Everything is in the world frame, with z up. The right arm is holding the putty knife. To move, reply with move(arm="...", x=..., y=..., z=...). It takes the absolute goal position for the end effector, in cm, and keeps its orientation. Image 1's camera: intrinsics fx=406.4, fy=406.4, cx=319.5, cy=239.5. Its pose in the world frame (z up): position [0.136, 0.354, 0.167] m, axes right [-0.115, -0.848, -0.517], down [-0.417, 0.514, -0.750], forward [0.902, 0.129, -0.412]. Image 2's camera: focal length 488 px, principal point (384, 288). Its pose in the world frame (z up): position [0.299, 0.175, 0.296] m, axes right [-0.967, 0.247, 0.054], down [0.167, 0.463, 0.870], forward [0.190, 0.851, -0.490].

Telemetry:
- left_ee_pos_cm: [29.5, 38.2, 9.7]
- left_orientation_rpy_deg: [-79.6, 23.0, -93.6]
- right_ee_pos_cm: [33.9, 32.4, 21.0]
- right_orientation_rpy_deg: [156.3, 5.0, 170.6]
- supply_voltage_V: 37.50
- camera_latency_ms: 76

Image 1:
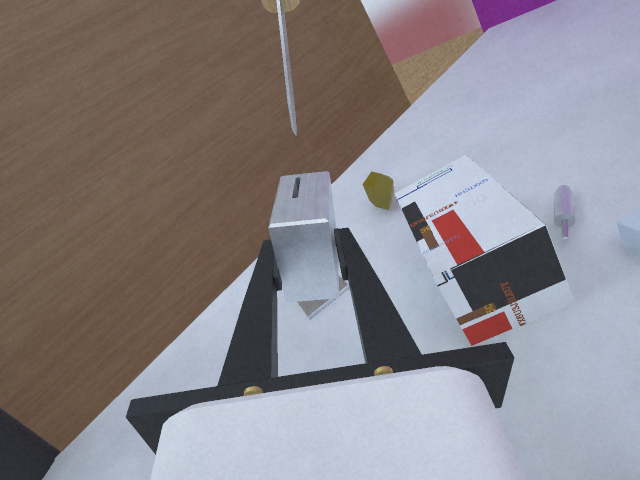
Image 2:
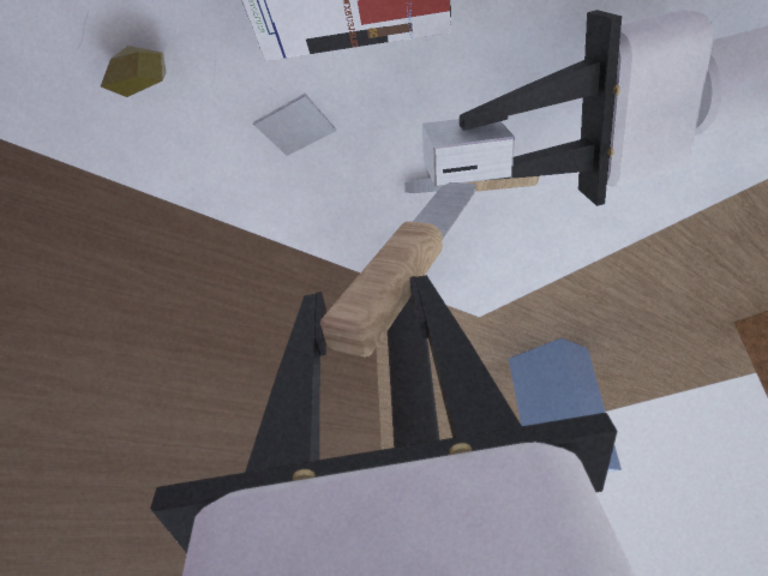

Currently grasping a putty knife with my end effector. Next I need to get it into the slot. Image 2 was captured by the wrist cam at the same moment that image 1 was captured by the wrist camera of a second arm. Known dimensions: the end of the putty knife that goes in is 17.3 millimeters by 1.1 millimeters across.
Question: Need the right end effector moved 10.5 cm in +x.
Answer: move(arm="right", x=44.4, y=32.4, z=21.0)
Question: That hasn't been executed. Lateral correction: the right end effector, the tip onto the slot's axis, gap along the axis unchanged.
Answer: move(arm="right", x=33.6, y=32.7, z=21.1)
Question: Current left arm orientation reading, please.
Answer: [-79.6, 23.0, -93.6]
